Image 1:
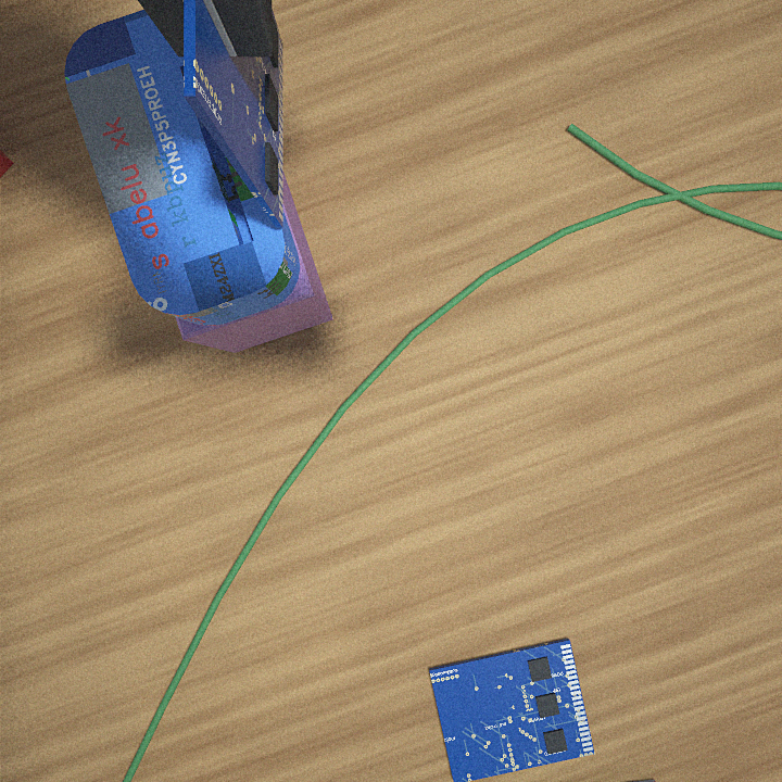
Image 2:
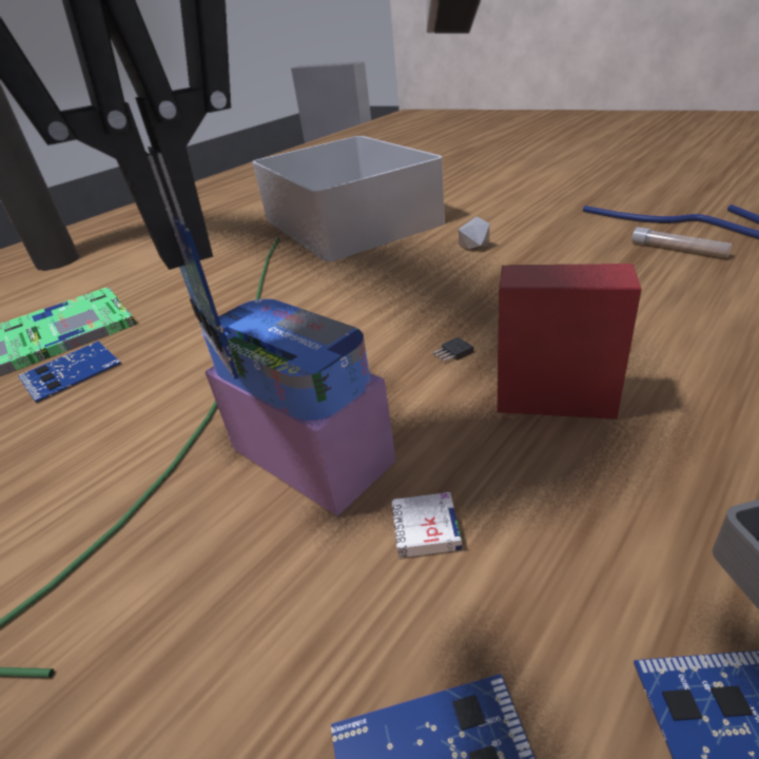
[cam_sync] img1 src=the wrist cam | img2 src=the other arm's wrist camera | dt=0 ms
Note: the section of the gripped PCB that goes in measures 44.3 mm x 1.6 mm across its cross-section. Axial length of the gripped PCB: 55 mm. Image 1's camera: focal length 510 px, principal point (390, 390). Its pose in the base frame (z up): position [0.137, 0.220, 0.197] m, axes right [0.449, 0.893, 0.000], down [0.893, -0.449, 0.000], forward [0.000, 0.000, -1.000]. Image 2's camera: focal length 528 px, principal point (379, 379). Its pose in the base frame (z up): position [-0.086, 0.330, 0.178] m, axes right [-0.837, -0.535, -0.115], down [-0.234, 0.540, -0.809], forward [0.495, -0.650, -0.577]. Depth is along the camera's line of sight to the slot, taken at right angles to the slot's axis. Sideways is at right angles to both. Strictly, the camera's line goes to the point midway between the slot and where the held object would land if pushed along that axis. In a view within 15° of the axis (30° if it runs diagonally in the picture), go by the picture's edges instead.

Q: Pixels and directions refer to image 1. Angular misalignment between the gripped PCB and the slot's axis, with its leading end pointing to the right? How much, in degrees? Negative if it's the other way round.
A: 0

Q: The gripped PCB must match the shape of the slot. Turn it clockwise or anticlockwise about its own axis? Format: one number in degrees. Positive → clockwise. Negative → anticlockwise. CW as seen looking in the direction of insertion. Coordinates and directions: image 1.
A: -19

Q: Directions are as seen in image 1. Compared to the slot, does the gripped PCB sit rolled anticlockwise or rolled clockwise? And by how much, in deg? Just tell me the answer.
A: Clockwise, 19°

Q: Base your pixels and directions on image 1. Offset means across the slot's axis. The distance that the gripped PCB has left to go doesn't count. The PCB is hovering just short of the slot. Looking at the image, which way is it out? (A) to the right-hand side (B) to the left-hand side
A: A
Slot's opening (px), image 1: (216, 153)
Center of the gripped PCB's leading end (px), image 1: (279, 135)
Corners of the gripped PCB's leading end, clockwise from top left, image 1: (276, 44), (282, 44), (282, 226), (276, 226)
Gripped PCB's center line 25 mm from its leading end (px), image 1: (250, 69)
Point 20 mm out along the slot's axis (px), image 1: (183, 108)
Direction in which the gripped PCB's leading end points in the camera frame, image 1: [0.00, 0.00, 1.00]
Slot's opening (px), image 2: (257, 342)
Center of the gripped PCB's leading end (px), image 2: (219, 353)
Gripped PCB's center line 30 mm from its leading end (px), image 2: (195, 283)
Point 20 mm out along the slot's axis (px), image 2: (244, 298)
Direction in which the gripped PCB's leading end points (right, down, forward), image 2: [0.12, 0.81, 0.58]
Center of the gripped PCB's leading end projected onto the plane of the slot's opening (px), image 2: (221, 359)
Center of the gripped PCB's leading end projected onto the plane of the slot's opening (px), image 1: (282, 141)

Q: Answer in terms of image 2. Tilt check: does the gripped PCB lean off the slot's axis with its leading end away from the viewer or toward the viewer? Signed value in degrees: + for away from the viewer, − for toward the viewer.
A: 0

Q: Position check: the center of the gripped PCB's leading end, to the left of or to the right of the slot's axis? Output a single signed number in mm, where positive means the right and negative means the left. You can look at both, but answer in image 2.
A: -15.3

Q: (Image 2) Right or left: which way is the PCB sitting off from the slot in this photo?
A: left

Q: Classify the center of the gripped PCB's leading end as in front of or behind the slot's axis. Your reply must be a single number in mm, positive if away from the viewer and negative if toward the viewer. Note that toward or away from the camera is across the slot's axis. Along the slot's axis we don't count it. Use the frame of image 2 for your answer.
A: -5.7

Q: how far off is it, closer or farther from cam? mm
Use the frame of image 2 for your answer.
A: closer, 5.7 mm
